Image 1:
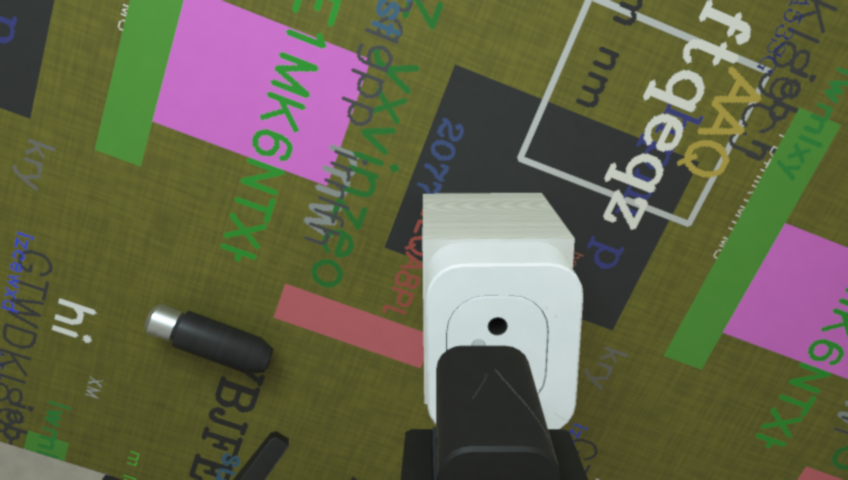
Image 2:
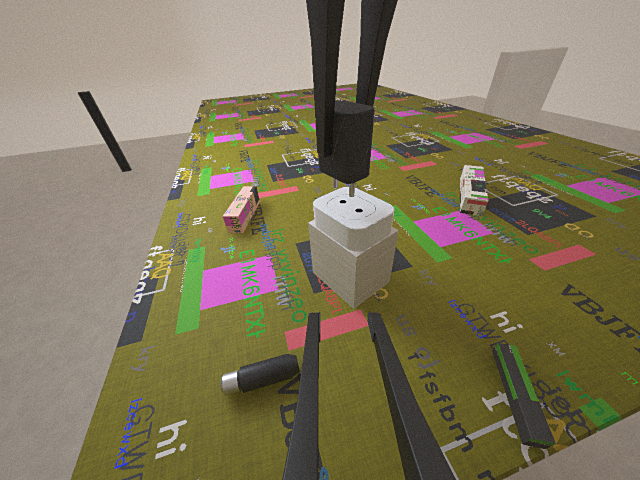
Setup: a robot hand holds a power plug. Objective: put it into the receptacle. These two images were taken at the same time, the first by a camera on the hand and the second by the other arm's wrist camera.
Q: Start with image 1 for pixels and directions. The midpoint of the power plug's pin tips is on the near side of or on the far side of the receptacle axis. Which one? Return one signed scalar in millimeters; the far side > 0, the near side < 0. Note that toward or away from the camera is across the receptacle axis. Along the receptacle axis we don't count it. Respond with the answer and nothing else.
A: -2.8
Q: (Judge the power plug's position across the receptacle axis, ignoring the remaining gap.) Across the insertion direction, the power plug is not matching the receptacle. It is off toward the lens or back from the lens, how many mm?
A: Toward the lens, 2.8 mm.
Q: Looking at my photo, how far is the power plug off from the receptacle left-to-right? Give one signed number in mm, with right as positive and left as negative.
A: -6.9 mm
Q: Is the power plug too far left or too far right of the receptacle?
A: left
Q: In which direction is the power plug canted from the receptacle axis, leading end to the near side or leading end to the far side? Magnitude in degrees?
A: Near side, 1°
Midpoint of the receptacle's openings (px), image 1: [496, 354]
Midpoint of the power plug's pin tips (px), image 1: [477, 374]
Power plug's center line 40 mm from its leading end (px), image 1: [489, 461]
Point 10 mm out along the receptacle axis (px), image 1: [500, 369]
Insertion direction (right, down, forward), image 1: [0.00, -0.30, 0.95]
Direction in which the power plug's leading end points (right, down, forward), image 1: [0.01, -0.32, 0.95]
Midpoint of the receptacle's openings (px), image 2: [350, 206]
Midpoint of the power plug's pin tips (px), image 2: [343, 191]
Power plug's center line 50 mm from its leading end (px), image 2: [344, 123]
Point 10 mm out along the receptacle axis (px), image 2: [351, 195]
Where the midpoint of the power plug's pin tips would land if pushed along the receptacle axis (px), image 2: [343, 208]
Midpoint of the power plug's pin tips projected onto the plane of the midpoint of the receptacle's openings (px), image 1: [473, 350]
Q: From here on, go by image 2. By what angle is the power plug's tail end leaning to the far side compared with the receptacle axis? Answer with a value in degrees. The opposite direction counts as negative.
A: -1
